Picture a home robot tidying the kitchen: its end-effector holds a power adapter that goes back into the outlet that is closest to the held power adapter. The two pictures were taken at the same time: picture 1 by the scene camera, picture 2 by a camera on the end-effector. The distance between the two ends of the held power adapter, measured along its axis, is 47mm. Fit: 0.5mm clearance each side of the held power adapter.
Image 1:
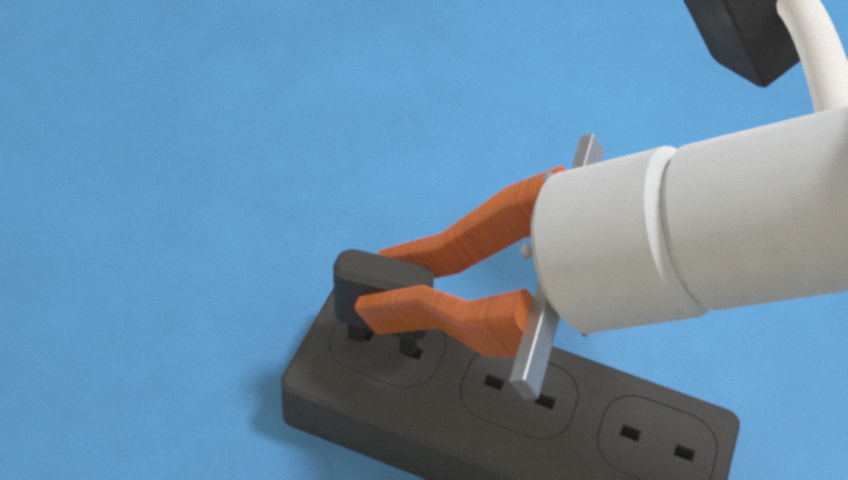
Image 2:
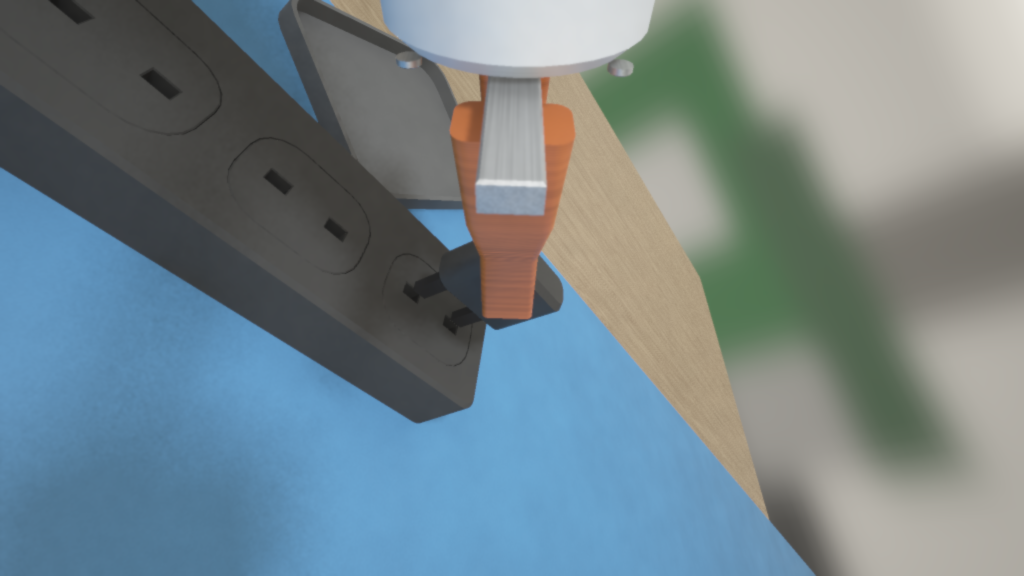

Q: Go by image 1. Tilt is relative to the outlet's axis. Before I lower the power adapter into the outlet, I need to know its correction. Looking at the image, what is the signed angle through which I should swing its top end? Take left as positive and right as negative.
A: -3°
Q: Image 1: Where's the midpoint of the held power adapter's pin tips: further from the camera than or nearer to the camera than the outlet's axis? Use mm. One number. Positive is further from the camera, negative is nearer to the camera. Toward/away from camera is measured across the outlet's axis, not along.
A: -1.9
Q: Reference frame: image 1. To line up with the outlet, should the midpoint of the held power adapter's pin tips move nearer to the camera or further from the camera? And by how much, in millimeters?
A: further, 1.9 mm
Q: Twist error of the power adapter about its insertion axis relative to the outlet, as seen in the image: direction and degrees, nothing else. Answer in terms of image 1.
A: counterclockwise 5°
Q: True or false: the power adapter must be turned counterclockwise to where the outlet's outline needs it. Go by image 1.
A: False
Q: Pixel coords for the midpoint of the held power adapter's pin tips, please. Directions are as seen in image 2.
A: [437, 305]
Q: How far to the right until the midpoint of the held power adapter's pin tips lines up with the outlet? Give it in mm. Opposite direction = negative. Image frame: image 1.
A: 2.2
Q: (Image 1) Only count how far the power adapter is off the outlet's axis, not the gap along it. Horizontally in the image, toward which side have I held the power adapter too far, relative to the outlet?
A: The left.
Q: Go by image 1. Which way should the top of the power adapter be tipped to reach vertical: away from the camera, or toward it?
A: toward
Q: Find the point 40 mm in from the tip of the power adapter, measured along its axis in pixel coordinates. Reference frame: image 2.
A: [522, 274]
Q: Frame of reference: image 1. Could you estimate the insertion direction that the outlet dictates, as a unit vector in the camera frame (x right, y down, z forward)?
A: [-0.08, 0.64, 0.76]
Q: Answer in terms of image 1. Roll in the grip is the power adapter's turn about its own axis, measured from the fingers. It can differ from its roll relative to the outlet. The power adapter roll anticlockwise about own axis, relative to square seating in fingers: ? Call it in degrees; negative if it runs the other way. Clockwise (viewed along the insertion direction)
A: 0
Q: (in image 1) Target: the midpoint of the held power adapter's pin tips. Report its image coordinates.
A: [382, 344]
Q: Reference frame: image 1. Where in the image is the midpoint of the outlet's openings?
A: [387, 342]
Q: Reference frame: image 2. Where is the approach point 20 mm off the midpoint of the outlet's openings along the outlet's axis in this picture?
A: [470, 290]
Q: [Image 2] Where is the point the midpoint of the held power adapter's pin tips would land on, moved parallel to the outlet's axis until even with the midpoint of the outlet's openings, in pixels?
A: [435, 306]
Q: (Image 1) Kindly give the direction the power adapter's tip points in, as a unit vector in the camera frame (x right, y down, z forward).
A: [-0.04, 0.69, 0.72]
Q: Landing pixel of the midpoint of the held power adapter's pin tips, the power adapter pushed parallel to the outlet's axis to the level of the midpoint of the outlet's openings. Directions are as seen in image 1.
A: [382, 345]
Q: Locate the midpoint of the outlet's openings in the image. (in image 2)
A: [432, 309]
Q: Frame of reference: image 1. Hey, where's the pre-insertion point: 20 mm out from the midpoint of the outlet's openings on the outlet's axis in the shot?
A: [390, 313]
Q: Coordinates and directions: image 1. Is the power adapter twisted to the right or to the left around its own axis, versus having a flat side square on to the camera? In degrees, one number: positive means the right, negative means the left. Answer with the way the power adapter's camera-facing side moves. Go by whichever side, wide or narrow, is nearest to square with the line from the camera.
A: -17
